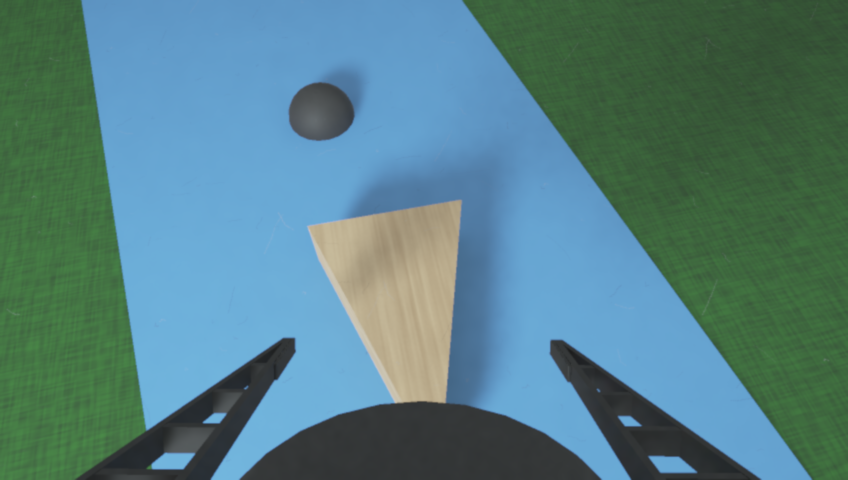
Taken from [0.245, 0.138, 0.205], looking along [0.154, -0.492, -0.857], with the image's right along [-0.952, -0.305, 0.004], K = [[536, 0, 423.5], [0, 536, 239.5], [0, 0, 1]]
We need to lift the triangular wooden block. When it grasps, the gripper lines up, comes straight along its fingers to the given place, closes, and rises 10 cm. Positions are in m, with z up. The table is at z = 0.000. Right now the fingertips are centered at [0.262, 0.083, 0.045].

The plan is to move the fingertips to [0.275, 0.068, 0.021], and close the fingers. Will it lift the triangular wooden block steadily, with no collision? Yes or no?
Yes

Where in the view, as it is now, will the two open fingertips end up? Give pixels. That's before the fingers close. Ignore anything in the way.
[292, 320] and [507, 322]

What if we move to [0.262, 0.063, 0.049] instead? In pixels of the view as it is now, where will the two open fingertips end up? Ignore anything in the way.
[319, 285] and [563, 286]

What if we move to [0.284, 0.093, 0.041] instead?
[220, 355] and [471, 357]

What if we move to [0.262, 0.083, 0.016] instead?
[311, 372] and [532, 374]
